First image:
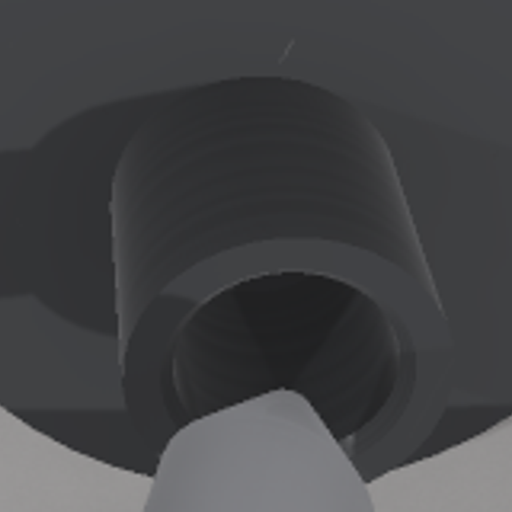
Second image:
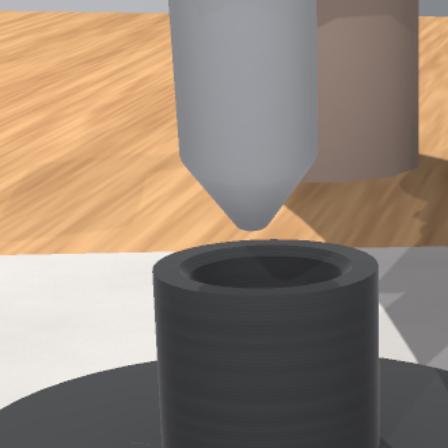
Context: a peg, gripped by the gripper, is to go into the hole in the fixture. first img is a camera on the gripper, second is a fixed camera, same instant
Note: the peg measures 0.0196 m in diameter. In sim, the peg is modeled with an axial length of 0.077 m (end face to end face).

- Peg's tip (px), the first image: (287, 411)
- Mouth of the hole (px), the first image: (288, 375)
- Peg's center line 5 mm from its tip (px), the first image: (278, 448)
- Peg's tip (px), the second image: (252, 222)
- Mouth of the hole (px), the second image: (265, 265)
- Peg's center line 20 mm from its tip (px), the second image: (246, 97)
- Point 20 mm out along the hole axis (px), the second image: (261, 130)
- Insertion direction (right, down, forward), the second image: [0.00, 0.94, 0.34]
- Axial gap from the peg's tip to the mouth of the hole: 6.8 mm
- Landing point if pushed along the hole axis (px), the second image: (253, 267)
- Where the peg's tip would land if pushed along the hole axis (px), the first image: (278, 360)
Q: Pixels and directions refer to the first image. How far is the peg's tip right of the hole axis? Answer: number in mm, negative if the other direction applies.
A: -0.7
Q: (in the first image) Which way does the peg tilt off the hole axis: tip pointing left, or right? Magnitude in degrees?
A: 18° right
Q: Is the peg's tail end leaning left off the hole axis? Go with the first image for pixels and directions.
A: Yes
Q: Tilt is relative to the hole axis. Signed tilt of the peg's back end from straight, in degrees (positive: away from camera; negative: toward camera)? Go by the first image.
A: -5°
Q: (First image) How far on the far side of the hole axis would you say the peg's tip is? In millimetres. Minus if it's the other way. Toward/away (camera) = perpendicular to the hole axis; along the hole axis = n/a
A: -2.0
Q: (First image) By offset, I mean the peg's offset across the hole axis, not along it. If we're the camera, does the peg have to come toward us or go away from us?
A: away from us
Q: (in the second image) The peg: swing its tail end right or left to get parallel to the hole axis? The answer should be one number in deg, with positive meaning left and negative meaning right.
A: 0
